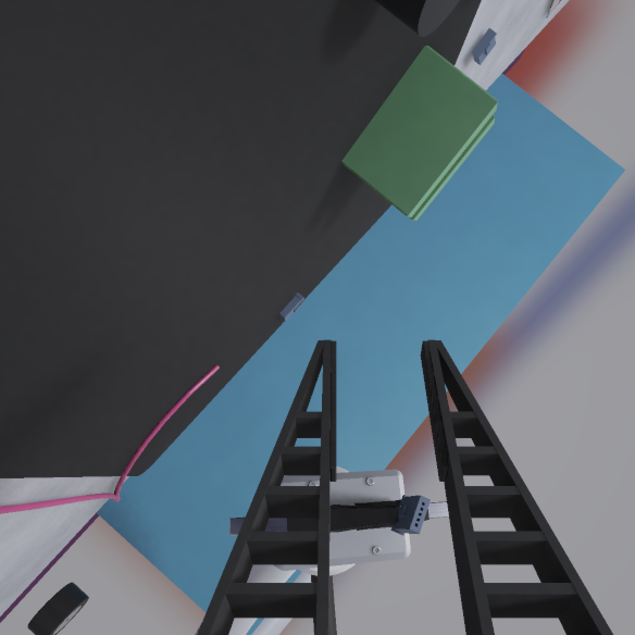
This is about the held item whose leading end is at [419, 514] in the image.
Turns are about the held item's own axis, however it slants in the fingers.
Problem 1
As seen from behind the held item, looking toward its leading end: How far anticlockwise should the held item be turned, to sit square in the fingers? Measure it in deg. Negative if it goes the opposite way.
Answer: -27
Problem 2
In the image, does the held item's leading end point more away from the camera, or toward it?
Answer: toward
